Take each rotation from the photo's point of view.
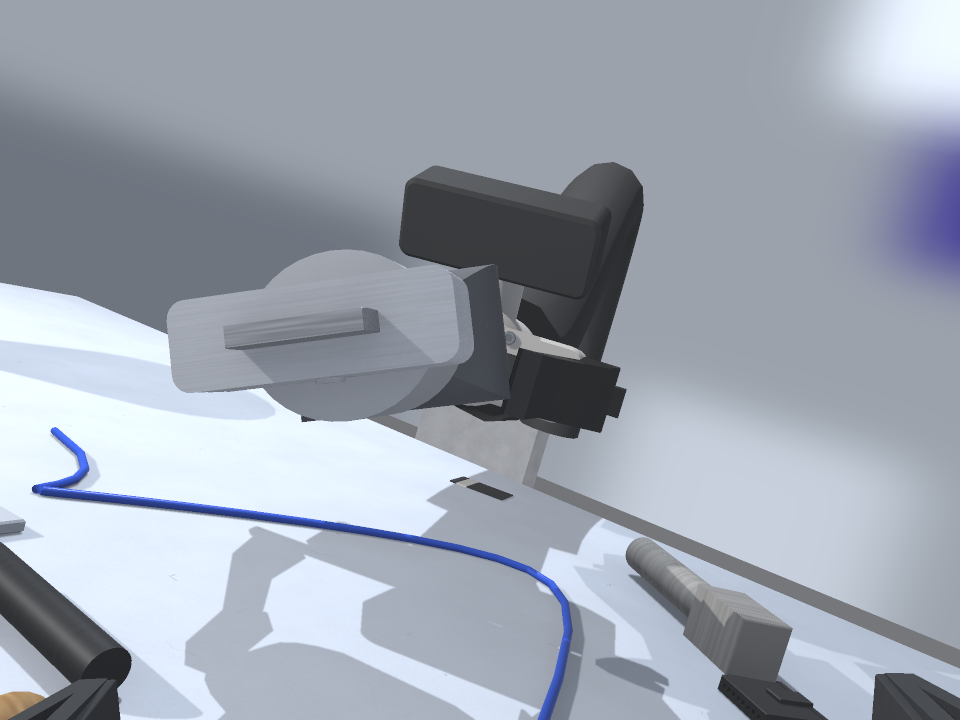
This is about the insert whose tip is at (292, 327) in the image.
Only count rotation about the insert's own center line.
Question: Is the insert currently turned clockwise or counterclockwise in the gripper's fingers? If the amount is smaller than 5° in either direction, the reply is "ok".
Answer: Counterclockwise
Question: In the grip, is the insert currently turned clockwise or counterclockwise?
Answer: Counterclockwise
